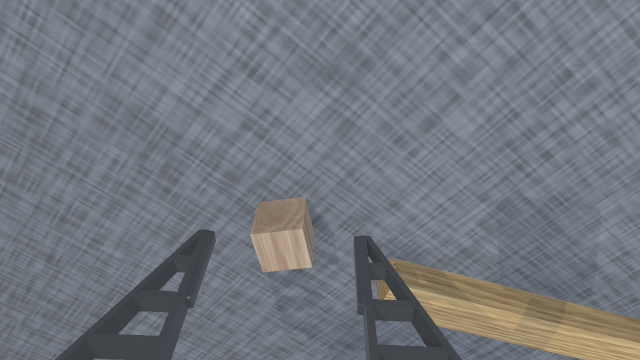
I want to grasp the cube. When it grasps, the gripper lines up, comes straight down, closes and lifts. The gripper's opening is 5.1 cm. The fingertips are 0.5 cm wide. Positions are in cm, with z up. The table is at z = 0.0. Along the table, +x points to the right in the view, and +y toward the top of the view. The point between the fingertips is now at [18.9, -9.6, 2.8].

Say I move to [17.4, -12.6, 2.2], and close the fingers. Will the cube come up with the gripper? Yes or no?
No

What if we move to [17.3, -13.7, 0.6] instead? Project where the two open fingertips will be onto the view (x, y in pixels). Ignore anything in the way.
[205, 270] and [314, 274]

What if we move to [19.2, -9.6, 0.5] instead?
[235, 199] and [359, 204]

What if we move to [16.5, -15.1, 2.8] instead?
[179, 329] and [294, 333]
